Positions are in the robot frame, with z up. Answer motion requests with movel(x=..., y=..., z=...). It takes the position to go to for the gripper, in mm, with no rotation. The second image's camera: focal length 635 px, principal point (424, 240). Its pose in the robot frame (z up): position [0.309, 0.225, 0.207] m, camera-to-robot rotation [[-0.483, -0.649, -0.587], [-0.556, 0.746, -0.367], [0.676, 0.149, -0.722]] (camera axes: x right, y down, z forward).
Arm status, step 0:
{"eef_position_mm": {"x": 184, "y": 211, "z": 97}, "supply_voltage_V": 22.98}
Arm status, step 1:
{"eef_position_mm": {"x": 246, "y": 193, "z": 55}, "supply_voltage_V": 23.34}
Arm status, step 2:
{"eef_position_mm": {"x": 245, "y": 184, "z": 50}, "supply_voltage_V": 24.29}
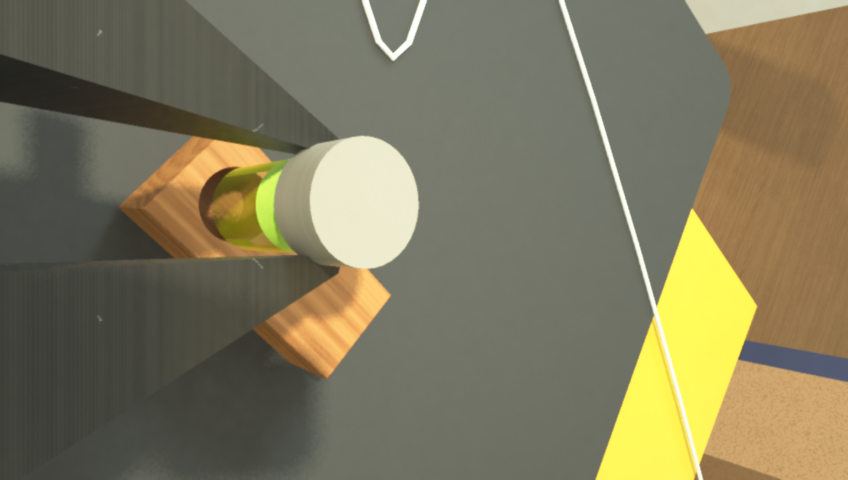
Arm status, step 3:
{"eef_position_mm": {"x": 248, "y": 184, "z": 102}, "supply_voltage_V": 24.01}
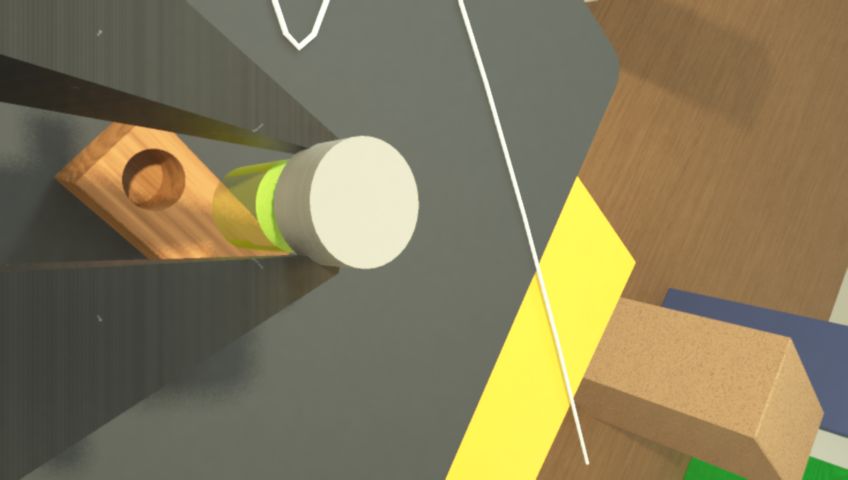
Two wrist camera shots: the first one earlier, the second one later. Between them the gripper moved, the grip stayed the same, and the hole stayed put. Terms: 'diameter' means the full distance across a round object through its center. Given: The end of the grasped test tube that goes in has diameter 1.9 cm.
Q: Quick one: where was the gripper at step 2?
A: {"x": 245, "y": 184, "z": 50}
